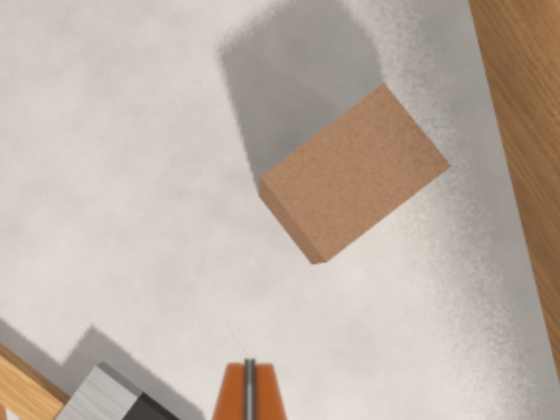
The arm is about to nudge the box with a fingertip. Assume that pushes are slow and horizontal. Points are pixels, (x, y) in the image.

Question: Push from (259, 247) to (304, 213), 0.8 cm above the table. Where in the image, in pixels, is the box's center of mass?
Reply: (344, 182)

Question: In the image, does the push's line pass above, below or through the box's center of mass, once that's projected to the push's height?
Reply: Through it

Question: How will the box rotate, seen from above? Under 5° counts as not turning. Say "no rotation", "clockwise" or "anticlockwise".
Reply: no rotation
